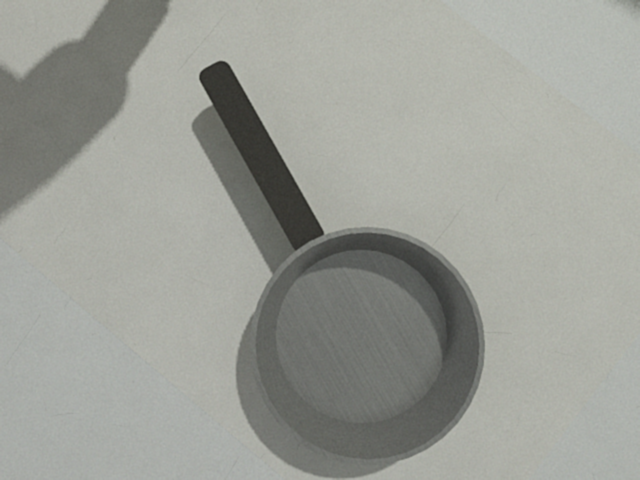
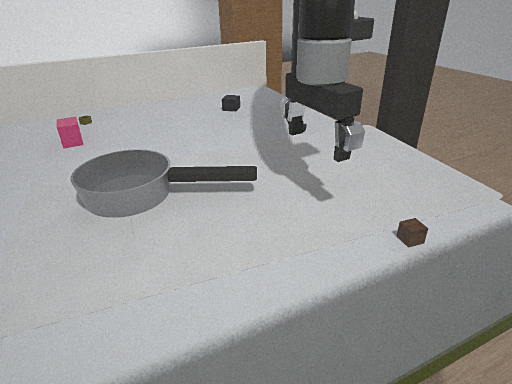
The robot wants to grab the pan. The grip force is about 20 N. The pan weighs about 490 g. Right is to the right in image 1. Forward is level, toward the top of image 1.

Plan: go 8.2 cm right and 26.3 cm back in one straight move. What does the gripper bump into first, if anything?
Nothing
